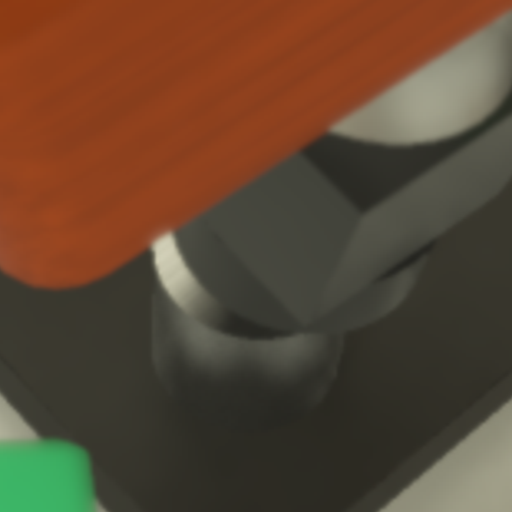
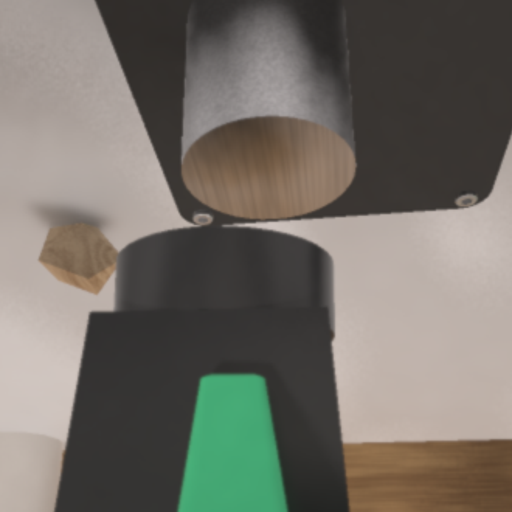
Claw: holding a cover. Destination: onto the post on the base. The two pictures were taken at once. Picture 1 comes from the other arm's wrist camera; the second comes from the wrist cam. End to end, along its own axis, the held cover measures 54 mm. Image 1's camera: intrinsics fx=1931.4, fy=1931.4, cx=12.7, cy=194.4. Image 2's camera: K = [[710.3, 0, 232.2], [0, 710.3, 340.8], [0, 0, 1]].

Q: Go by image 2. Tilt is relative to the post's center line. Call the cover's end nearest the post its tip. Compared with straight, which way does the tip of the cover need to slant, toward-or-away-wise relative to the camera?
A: Away from the camera
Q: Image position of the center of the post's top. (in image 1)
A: [257, 246]
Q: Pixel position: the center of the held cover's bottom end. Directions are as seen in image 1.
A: [296, 222]
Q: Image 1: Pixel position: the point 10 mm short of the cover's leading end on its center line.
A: [316, 172]
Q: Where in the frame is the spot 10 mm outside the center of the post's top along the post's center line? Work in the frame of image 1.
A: [262, 206]
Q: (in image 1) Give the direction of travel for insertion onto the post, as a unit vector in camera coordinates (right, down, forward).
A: [0.05, 0.50, 0.86]
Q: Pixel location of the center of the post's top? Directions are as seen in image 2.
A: [268, 173]
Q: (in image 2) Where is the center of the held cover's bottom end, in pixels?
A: [225, 265]
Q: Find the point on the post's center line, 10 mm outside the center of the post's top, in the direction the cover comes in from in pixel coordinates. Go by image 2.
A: [268, 233]
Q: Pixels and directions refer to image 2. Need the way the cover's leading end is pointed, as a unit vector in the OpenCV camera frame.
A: [0.01, -0.98, 0.22]
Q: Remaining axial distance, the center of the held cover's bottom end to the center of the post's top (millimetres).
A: 15.0 mm
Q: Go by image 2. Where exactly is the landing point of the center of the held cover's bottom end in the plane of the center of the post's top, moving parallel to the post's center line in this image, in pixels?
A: [226, 173]
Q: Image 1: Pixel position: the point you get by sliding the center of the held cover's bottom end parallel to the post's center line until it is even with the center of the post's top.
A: [287, 284]
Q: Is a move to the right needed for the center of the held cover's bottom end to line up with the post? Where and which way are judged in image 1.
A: no
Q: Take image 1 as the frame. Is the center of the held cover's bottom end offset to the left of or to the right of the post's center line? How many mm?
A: 4.1 mm right
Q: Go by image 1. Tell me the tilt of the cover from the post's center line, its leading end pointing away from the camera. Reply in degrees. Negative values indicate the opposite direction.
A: -6
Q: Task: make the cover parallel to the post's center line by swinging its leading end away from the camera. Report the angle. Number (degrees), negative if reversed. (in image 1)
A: +6
